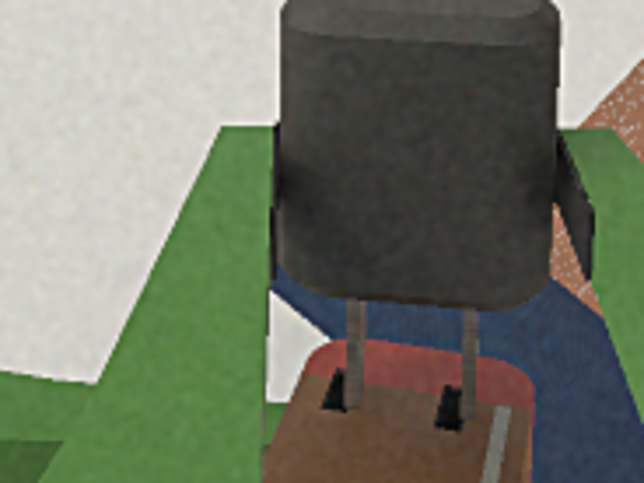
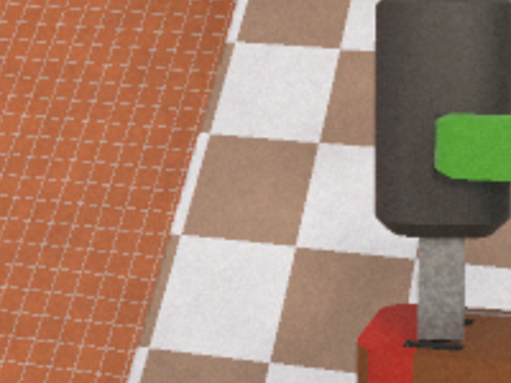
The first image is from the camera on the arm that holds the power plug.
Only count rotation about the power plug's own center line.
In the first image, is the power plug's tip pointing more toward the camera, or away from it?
away
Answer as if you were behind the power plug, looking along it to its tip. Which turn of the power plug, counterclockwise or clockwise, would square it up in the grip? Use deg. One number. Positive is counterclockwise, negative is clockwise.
9
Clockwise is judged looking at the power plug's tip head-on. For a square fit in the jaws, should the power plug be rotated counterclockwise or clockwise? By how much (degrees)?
clockwise, 9°
